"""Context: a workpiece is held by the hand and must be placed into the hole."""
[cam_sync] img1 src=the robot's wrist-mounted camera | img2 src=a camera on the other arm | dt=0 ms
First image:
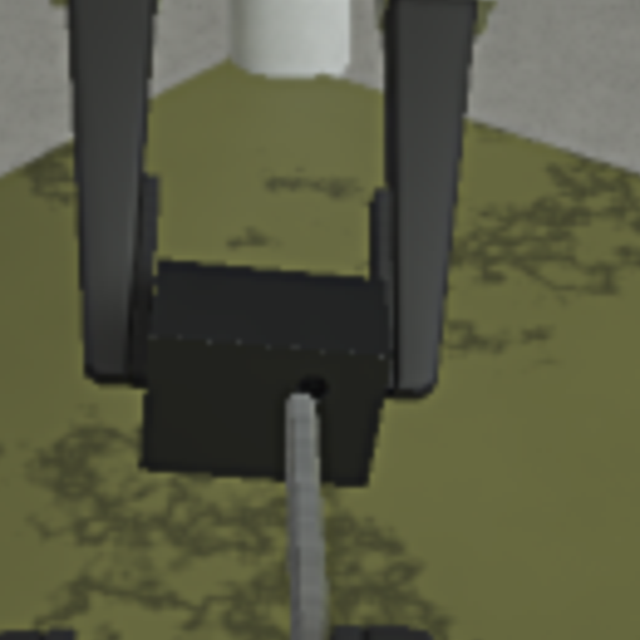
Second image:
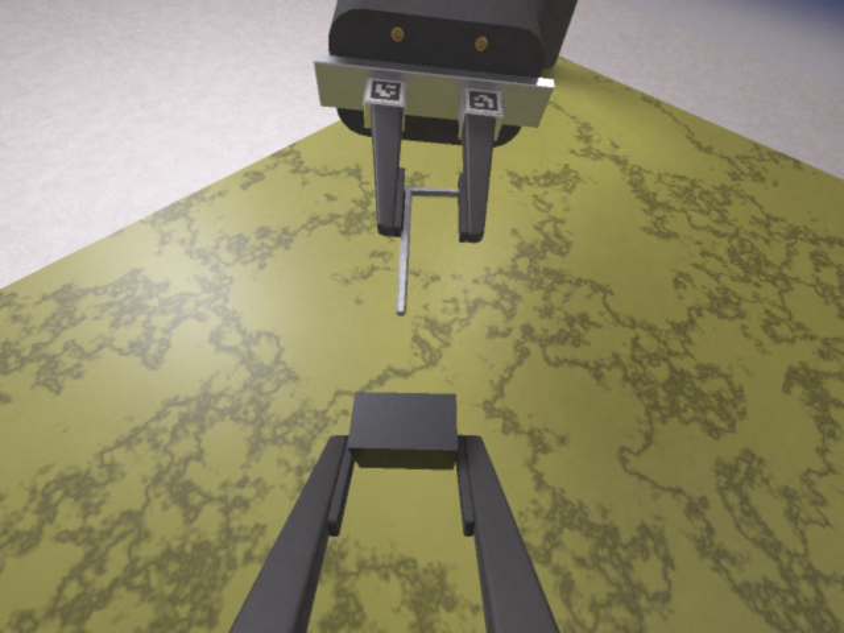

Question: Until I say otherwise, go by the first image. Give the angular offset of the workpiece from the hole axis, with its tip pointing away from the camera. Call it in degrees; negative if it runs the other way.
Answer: 3.1
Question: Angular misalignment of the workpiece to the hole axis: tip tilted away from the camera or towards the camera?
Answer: away
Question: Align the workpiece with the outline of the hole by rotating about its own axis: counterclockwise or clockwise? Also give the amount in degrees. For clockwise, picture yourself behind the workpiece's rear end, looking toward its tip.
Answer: Can't tell exactly from this view: somewhere between 44.0 degrees clockwise and 12.0 degrees counterclockwise. A closer look or another angle would help.
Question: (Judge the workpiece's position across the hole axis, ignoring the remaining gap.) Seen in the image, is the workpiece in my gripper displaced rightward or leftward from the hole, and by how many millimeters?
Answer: Leftward, 1 mm
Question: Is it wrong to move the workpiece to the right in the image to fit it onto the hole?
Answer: No
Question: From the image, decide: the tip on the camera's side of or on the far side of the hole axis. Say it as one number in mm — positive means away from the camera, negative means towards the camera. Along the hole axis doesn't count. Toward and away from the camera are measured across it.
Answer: -16
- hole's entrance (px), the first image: x=312, y=389
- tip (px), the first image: x=299, y=402
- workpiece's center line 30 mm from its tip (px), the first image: x=309, y=622
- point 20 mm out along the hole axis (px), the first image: x=315, y=507
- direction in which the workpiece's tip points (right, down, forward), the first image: [-0.02, -0.49, 0.87]
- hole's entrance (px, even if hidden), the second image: x=388, y=400
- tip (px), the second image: x=400, y=314
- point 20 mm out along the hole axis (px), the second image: x=392, y=344
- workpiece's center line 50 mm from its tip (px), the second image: x=407, y=201
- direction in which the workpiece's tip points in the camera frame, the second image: [-0.02, 0.85, -0.53]
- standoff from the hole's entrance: 21 mm
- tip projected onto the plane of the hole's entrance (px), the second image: x=396, y=377
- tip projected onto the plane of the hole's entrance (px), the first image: x=297, y=282
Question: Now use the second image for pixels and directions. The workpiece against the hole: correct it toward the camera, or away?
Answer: away
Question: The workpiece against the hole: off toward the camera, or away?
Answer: toward the camera
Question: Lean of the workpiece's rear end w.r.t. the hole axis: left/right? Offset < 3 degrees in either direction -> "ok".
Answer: ok
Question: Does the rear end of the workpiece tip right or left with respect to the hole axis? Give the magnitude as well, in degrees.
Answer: left, 0.9 degrees
